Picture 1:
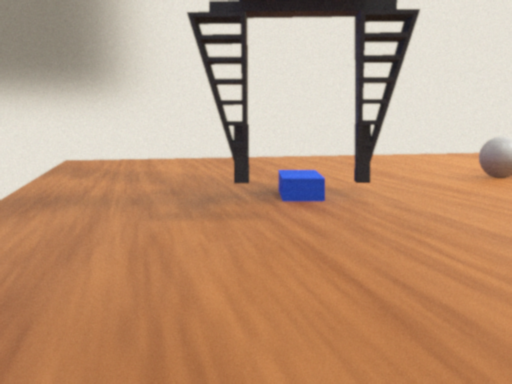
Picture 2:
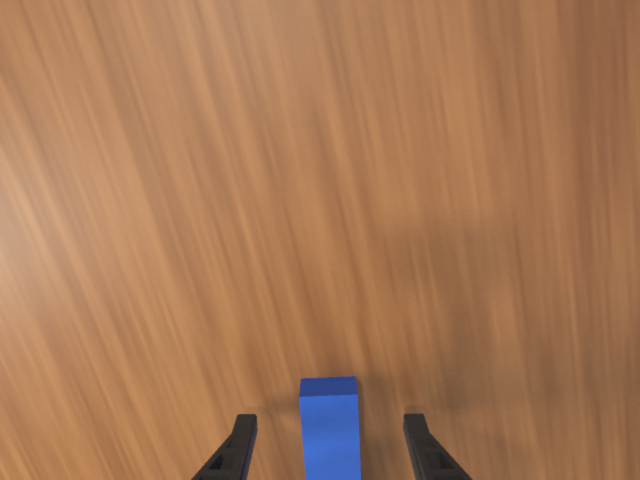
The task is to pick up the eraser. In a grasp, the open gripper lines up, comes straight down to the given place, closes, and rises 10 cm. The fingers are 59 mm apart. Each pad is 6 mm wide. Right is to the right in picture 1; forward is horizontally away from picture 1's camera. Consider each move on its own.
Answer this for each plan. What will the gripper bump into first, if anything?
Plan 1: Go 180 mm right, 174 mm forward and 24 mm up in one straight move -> The eraser
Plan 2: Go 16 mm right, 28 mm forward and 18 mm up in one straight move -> Nothing
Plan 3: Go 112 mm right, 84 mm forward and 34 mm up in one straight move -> Nothing
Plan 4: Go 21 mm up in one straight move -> Nothing
